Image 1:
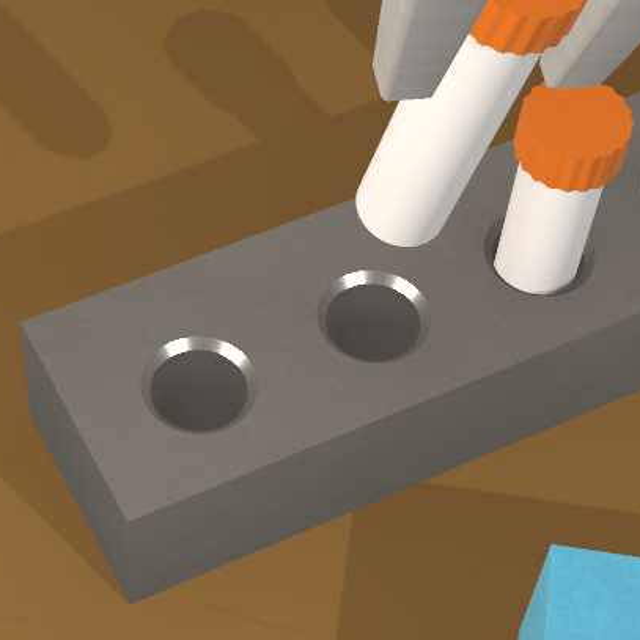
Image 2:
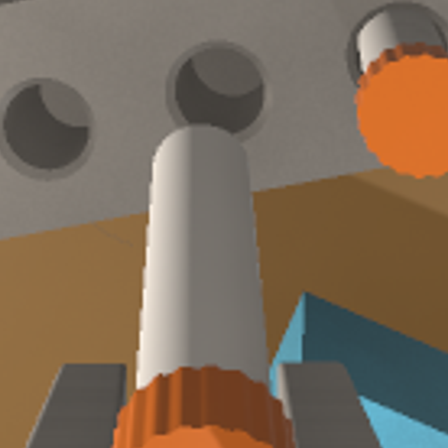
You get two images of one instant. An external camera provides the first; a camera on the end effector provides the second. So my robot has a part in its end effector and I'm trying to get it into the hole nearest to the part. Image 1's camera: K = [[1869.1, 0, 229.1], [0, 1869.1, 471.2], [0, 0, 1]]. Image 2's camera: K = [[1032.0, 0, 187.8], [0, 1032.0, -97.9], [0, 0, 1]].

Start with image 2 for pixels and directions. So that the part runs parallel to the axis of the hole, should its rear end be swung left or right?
left
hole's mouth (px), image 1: (373, 316)
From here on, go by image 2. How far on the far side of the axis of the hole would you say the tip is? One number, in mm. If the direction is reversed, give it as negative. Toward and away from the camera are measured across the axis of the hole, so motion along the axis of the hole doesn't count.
2
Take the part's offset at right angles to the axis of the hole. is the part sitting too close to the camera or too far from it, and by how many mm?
too far from the camera, 2 mm
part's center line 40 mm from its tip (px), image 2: (203, 380)
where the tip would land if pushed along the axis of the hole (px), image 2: (220, 105)
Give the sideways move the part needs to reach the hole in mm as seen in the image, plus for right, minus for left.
-1 mm
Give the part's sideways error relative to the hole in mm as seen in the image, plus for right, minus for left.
+1 mm
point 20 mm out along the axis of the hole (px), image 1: (388, 232)
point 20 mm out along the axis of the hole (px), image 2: (204, 134)
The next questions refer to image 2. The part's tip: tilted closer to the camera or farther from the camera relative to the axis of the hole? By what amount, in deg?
closer, 7.5°
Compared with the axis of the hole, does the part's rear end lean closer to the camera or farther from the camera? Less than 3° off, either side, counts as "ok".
farther
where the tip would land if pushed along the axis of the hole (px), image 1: (378, 325)
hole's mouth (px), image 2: (218, 94)
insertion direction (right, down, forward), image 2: [0.13, -0.10, 0.99]
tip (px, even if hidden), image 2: (201, 164)
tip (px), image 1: (398, 210)
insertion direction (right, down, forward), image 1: [-0.03, 0.52, 0.85]
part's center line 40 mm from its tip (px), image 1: (489, 36)
